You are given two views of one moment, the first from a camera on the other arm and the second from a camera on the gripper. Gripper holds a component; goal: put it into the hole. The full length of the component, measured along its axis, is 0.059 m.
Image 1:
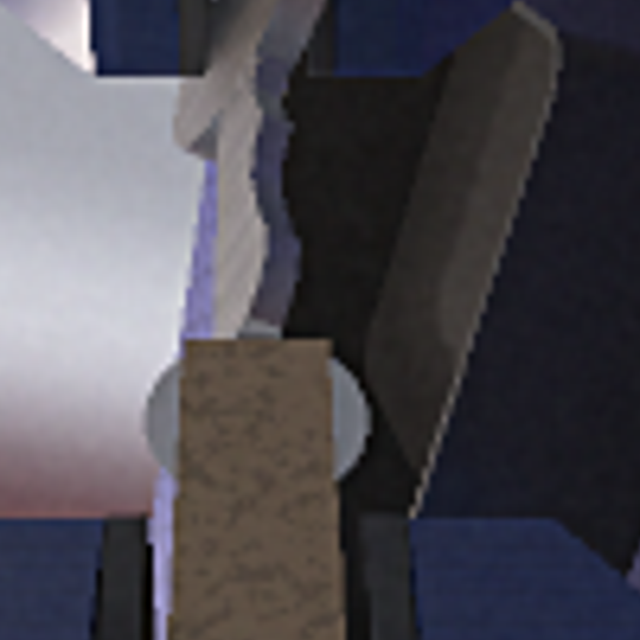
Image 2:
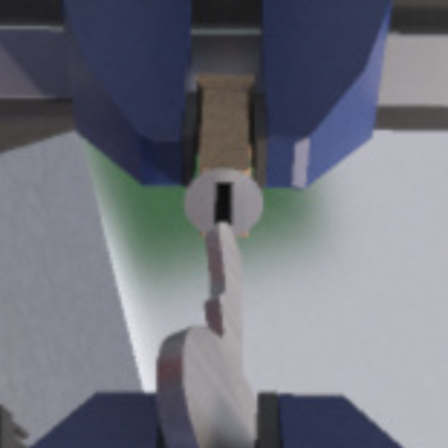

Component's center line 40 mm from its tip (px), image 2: (221, 395)
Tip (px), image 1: (256, 336)
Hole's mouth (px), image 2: (223, 204)
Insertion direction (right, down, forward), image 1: [0.00, 0.60, -0.80]
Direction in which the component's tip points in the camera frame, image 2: [0.00, -0.62, 0.78]
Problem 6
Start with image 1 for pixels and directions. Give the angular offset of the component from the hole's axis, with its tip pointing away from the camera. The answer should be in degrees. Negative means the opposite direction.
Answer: 0
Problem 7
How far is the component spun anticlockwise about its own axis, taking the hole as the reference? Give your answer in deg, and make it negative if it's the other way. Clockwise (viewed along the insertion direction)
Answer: 28
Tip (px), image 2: (223, 231)
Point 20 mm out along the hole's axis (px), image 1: (256, 244)
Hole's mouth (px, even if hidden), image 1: (256, 424)
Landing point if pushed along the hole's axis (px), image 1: (256, 424)
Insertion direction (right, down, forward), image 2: [0.00, -0.62, 0.78]
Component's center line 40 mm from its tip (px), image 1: (256, 50)
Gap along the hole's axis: 9.2 mm
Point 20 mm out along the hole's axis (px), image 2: (222, 267)
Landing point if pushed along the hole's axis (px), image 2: (223, 204)
